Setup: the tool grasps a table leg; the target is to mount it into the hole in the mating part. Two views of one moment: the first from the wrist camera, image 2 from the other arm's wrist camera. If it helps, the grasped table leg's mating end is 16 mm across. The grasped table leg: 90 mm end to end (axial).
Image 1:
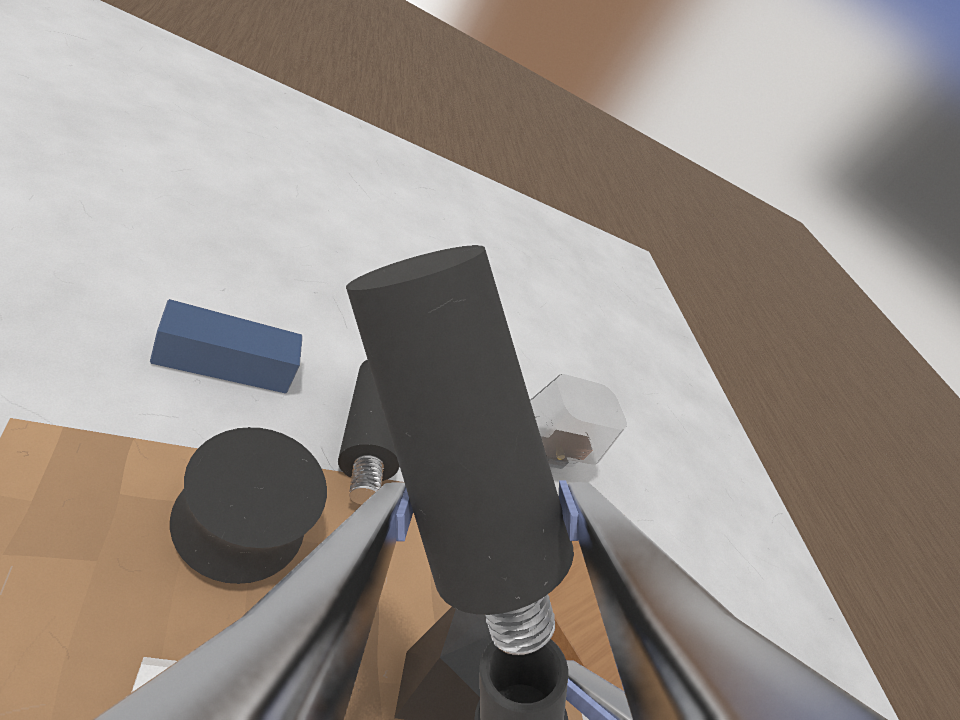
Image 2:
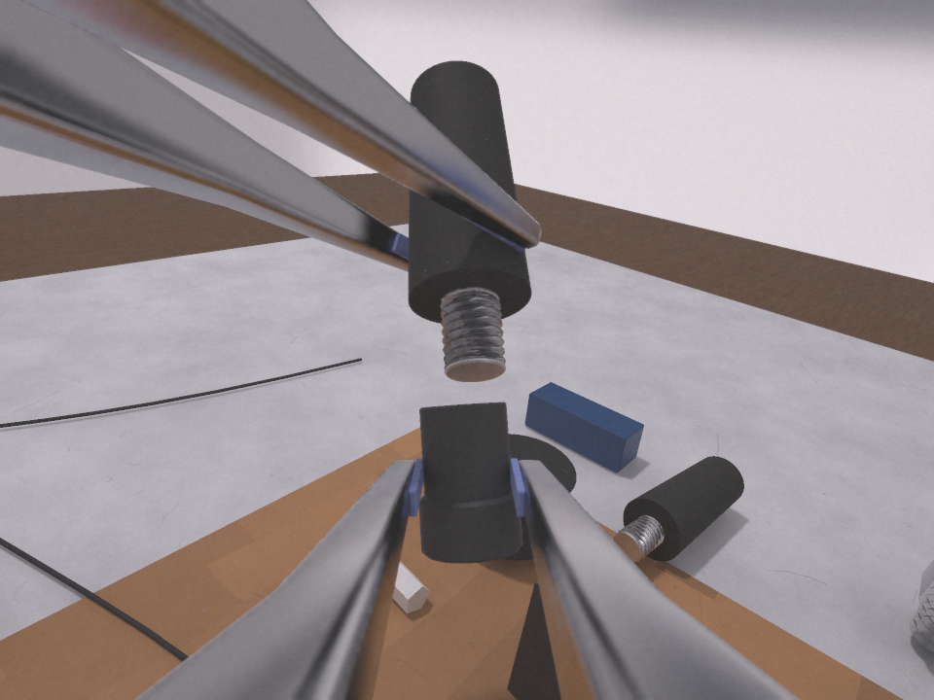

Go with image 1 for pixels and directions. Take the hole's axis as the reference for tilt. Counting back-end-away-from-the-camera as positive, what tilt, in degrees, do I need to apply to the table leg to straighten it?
-9.0 degrees
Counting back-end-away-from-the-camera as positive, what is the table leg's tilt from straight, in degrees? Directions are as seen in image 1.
9.0 degrees
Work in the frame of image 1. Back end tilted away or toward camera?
away
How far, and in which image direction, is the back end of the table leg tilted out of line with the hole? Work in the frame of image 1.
15.1° to the left
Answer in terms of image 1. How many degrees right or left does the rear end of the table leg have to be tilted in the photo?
15.1° right.
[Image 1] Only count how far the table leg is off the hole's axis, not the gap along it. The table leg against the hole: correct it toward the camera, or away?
toward the camera
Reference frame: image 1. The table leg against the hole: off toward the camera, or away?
away
